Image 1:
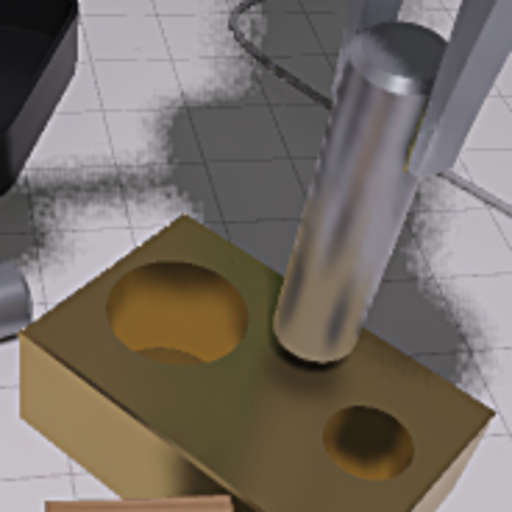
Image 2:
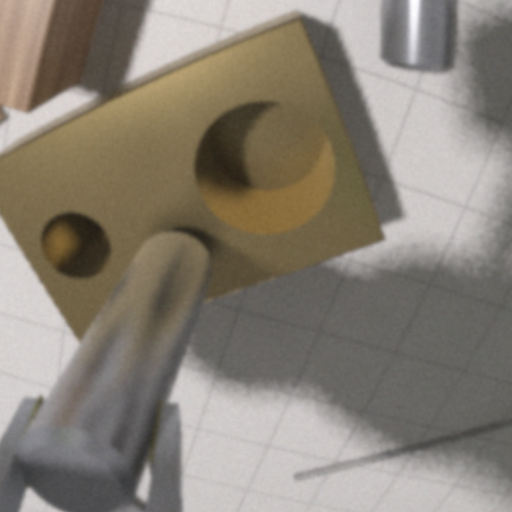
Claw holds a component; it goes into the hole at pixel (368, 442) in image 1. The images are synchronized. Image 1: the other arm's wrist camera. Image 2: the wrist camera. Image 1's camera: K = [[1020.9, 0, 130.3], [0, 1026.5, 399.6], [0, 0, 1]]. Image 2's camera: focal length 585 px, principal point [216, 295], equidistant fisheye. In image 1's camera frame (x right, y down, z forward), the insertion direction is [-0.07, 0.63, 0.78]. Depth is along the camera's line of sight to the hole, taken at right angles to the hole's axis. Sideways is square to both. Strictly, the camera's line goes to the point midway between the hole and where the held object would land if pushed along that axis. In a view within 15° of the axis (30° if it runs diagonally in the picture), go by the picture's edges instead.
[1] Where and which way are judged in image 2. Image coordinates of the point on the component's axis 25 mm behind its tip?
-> [154, 308]

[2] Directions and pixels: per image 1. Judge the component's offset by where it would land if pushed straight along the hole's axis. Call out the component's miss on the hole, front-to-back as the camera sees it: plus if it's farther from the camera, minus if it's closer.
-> +23 mm

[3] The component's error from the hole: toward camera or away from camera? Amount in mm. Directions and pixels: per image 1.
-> Away from camera, 23 mm.

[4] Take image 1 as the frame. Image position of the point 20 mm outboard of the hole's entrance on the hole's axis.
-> [390, 389]

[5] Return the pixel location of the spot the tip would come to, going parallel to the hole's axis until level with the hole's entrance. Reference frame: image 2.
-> [179, 255]

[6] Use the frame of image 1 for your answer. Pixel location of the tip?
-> [314, 332]

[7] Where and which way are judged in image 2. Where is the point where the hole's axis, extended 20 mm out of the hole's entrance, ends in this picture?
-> [53, 278]

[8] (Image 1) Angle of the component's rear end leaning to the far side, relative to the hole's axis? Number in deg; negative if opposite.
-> -4

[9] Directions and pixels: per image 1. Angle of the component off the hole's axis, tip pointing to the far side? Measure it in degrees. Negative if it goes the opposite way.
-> 4

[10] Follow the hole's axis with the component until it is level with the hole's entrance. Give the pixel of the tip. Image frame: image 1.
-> [309, 348]

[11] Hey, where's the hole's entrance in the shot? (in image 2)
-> [75, 246]

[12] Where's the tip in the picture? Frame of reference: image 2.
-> [176, 264]
